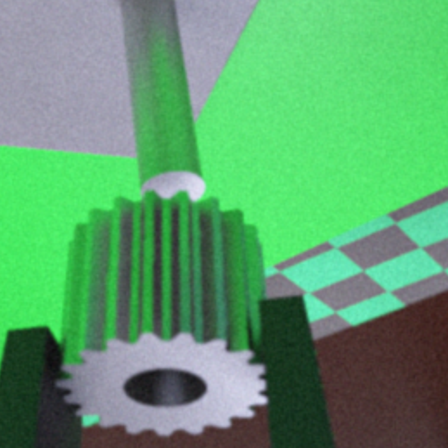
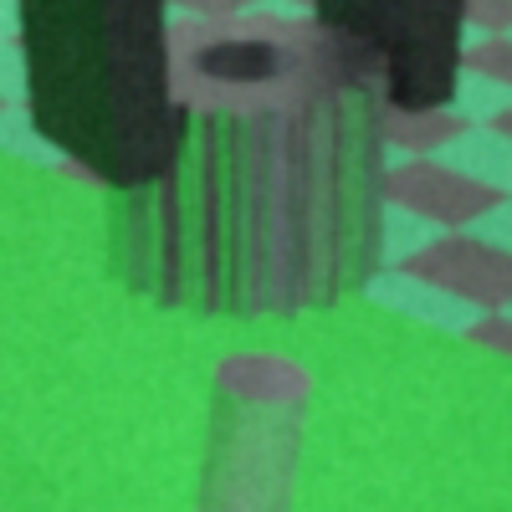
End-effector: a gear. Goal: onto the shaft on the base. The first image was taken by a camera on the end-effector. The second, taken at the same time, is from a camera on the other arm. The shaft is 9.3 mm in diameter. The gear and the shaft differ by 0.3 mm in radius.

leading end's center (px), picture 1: [165, 249]
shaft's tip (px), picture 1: [172, 190]
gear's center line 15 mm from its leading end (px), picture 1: [165, 354]
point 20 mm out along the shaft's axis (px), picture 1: [190, 320]
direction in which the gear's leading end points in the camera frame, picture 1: [0.00, -0.71, 0.71]
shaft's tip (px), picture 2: [262, 376]
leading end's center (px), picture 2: [245, 260]
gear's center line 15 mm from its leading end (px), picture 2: [245, 107]
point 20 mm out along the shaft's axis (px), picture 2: [292, 184]
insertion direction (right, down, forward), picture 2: [-0.10, 0.81, 0.57]
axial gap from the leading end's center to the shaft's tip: 0.0110 m
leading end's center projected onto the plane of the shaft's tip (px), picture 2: [230, 362]
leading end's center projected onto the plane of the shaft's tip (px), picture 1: [156, 180]
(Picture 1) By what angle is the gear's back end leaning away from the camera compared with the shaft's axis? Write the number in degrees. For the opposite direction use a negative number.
-5
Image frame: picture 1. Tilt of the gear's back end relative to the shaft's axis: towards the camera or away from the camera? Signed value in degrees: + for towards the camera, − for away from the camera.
5
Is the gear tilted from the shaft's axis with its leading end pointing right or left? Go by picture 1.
right
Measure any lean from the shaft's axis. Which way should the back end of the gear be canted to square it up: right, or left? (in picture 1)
It should be canted right.
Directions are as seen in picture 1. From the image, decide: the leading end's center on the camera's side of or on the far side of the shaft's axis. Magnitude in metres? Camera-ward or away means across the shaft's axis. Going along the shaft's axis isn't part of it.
camera's side, 0.0031 m
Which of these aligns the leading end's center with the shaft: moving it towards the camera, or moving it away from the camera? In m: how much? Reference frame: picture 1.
away, 0.0031 m
